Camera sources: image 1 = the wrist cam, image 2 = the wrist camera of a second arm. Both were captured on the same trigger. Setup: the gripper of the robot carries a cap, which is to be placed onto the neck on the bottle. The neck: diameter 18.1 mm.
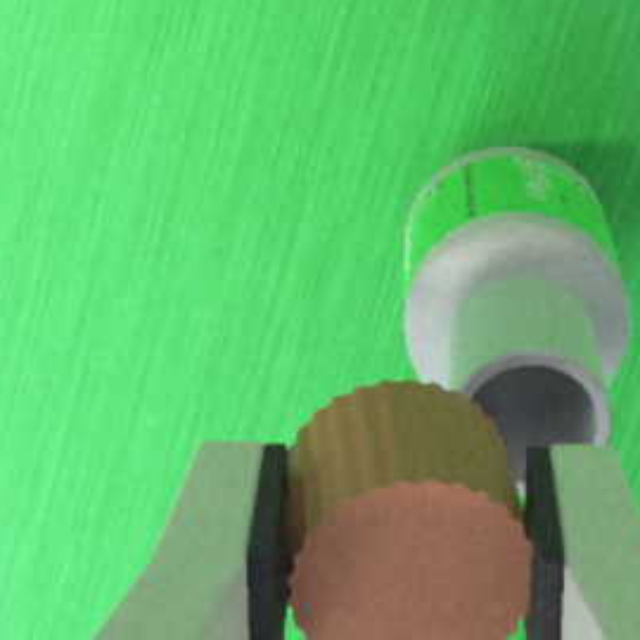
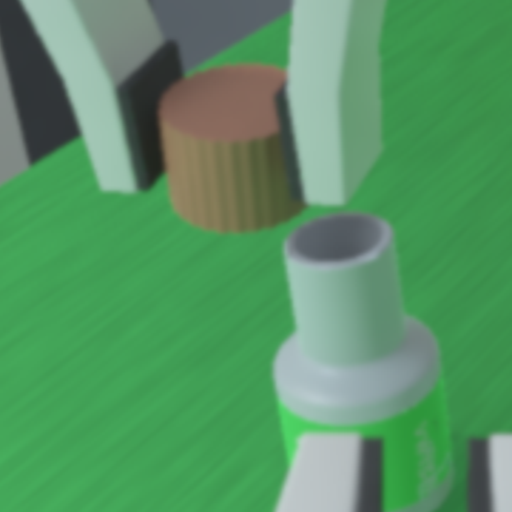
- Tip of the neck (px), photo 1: [530, 424]
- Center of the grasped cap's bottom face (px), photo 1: [395, 476]
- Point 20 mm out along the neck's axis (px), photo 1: [544, 529]
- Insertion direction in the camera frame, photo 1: [0.01, -0.30, 0.95]
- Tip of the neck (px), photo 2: [338, 238]
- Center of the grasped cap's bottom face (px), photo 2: [244, 190]
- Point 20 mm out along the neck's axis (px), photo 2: [322, 129]
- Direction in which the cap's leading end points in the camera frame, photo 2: [0.01, 0.86, 0.51]
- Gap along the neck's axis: 8.8 mm
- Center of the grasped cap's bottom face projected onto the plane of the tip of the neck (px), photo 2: [252, 236]
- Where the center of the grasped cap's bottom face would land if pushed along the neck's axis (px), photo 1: [396, 433]
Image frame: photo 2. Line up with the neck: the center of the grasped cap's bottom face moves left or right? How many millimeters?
13.8 mm right
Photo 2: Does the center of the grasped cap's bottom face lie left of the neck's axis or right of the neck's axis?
Left
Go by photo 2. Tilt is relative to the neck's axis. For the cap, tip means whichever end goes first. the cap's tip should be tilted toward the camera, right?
yes
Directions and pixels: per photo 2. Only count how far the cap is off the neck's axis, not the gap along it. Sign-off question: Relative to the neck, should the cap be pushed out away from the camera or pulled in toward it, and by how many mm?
In toward the camera, 5.5 mm
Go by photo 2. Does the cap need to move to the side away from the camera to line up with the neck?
No
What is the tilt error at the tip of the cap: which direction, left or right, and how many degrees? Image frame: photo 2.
Left, 4.1°
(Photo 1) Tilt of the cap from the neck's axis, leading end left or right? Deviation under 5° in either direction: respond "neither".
Left
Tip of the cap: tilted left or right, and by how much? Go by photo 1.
Left by 6.4°
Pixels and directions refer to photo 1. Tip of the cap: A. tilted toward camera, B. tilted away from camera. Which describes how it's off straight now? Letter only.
A
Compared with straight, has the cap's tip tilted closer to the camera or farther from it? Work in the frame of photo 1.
Closer to the camera.
